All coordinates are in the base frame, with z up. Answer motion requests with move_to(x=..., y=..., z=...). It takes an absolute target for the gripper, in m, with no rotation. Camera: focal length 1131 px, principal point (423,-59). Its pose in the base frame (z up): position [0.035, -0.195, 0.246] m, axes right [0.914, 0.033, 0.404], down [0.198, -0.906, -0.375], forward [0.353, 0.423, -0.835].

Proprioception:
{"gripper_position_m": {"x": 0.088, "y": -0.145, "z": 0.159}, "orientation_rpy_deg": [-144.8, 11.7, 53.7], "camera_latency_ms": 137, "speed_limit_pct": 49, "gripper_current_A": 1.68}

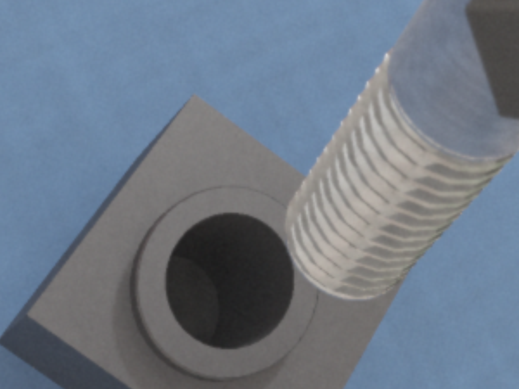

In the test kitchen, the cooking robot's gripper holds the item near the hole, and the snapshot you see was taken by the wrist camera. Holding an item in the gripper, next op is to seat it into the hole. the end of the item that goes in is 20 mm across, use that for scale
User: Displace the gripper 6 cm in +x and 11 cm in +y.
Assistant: move_to(x=0.148, y=-0.035, z=0.159)

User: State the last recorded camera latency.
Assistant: 137 ms
